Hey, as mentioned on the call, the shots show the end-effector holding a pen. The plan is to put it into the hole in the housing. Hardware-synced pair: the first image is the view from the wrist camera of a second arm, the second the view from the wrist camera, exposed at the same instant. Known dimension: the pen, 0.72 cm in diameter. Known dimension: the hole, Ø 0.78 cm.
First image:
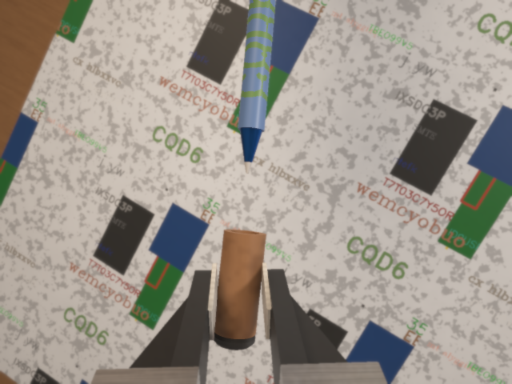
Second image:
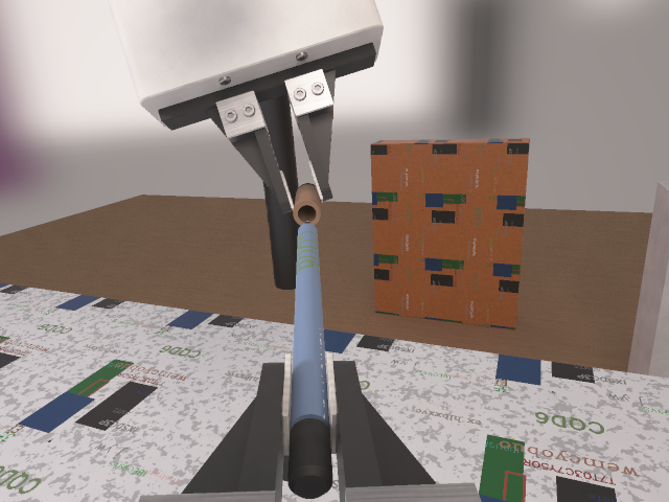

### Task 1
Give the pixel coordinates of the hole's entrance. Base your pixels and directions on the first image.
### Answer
[245, 232]
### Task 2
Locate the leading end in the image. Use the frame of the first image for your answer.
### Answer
[247, 173]
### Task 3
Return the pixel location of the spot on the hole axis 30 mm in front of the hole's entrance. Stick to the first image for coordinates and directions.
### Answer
[256, 123]
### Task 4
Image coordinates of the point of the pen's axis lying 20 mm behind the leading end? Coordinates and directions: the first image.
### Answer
[253, 99]
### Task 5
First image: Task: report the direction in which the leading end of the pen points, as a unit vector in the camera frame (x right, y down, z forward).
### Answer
[-0.09, 1.00, -0.04]
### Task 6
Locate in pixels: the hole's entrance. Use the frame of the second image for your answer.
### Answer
[307, 214]
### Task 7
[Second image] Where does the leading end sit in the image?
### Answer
[307, 221]
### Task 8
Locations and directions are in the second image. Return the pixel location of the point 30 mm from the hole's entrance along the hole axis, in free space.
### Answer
[305, 239]
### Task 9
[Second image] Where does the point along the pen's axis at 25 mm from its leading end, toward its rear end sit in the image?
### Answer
[307, 246]
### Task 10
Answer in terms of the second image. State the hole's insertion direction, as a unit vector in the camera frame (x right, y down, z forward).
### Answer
[-0.03, -0.38, 0.92]
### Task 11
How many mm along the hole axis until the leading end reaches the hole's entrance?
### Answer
15.9 mm
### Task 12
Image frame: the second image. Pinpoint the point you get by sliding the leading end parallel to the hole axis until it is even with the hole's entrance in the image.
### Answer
[308, 209]
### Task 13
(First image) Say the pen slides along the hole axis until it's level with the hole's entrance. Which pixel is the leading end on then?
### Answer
[240, 232]
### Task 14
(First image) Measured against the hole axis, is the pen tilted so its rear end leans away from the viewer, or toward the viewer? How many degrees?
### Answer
1 deg away
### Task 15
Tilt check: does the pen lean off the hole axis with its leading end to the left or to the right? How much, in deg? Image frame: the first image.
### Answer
1 deg right
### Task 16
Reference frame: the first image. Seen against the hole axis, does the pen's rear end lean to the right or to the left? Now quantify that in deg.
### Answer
1 deg left
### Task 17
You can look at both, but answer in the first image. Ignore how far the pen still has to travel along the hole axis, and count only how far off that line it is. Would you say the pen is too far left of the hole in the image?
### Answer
Yes
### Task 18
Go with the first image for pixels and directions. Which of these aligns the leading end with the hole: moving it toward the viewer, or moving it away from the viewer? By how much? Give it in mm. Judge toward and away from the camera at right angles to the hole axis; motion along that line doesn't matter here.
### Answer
2.0 mm away
